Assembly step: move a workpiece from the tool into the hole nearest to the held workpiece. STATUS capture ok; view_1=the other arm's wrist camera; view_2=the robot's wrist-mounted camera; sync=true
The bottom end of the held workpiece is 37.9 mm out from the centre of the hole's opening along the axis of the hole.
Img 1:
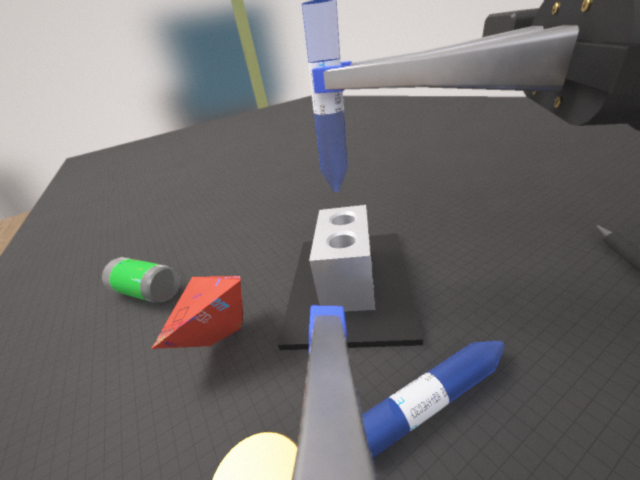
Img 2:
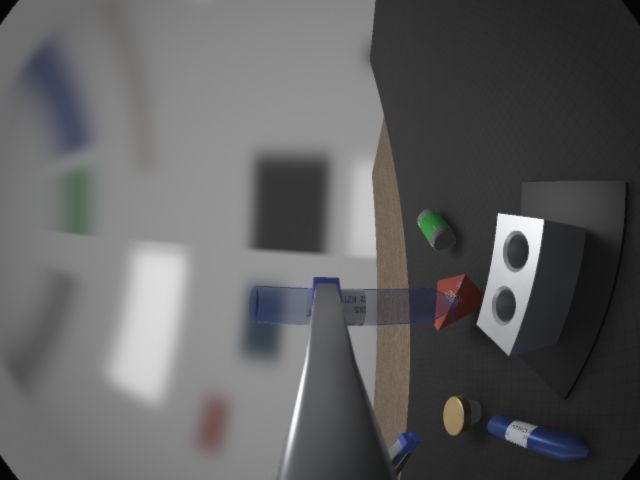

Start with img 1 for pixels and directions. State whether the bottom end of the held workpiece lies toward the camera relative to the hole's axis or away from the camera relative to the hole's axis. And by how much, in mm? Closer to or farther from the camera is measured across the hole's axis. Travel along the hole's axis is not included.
3.7 mm away

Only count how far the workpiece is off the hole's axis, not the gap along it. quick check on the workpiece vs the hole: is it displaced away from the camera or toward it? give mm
away from the camera, 3.7 mm

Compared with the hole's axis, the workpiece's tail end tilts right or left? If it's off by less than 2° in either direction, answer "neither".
Right

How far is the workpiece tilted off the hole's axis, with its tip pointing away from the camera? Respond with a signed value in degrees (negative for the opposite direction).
+1.6
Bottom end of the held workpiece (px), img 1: [336, 190]
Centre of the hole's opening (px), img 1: [341, 239]
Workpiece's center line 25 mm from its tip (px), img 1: [333, 155]
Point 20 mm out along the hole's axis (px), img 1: [338, 216]
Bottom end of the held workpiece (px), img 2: [455, 303]
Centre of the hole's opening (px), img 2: [503, 305]
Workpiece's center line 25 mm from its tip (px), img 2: [415, 305]
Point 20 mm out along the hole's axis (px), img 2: [478, 307]
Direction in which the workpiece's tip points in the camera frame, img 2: [1.00, 0.03, 0.00]
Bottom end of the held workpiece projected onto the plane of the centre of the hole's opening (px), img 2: [505, 300]
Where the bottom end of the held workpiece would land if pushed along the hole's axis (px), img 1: [343, 236]

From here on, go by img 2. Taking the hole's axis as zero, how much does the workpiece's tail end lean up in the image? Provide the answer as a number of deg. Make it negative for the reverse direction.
-2.5

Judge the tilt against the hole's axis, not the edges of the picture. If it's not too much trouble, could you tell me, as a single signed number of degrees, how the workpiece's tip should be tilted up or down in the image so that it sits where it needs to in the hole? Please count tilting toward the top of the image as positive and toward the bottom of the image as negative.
-2.5°

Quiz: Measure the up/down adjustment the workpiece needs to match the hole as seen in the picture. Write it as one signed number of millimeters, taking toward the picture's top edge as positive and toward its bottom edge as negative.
-3.1 mm

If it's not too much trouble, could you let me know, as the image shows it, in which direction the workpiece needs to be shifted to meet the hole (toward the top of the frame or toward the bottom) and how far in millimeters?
Toward the bottom of the frame, 3.1 mm
